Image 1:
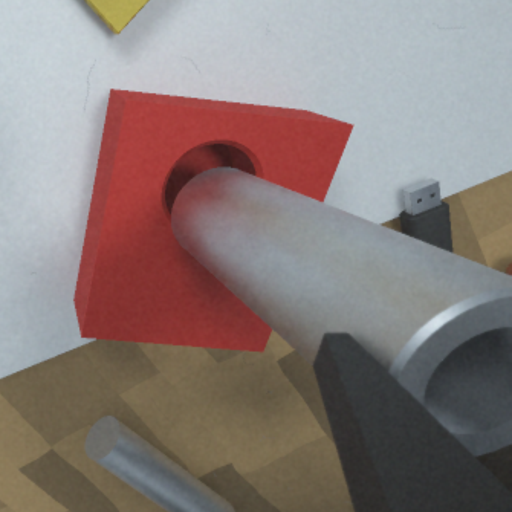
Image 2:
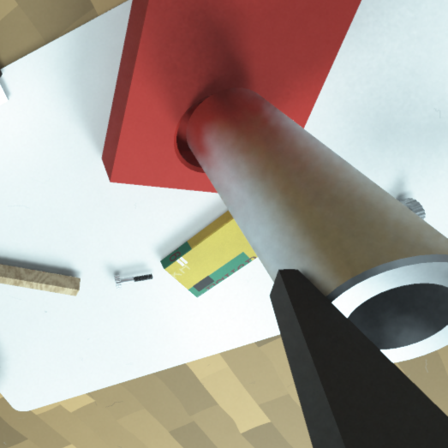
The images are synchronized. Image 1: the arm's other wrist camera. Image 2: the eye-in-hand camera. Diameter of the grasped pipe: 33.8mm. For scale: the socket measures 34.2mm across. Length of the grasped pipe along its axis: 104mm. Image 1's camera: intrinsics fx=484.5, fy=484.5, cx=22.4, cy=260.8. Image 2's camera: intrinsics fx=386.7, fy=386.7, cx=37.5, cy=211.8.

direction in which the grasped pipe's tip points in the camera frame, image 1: [-0.05, -0.36, 0.93]
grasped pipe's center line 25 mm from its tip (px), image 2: [249, 152]
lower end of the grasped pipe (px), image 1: [216, 213]
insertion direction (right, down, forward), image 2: [0.01, -0.49, 0.87]
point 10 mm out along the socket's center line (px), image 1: [222, 199]
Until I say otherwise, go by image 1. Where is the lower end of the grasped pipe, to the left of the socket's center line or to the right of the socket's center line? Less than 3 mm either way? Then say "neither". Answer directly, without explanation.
neither
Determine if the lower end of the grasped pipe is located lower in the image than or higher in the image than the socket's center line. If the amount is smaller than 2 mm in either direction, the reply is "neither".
lower
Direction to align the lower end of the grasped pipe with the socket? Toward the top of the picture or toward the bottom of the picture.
up
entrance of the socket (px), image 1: [212, 190]
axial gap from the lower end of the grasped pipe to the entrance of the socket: 8.1 mm
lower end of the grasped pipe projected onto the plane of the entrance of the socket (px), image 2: [219, 121]
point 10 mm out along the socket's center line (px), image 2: [224, 142]
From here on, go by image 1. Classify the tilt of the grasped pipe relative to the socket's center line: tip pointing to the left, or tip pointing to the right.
left
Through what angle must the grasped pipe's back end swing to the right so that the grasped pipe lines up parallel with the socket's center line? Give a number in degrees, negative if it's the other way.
-3
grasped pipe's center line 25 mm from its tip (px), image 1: [250, 234]
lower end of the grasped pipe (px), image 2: [226, 127]
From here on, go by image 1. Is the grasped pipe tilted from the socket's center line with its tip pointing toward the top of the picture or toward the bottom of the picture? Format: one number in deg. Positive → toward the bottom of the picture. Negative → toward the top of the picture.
5
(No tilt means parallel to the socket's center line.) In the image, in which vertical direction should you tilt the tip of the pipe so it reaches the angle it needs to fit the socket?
Up
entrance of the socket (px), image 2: [215, 134]
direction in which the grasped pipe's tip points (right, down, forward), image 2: [0.05, -0.57, 0.82]
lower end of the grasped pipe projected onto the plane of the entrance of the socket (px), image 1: [208, 206]
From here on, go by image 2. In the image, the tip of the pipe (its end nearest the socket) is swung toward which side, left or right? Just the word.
right
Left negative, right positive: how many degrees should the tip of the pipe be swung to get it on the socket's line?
-3°
